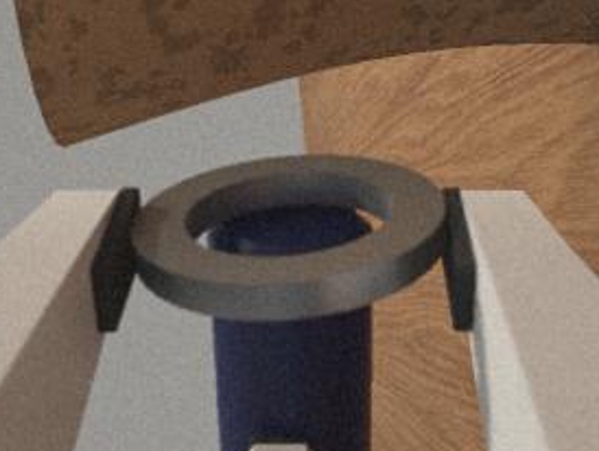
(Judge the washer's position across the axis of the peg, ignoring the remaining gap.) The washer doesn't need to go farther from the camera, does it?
Yes, it does.
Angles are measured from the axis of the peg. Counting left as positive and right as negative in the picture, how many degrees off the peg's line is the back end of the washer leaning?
4°
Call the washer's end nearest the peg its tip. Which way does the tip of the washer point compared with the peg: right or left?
Right
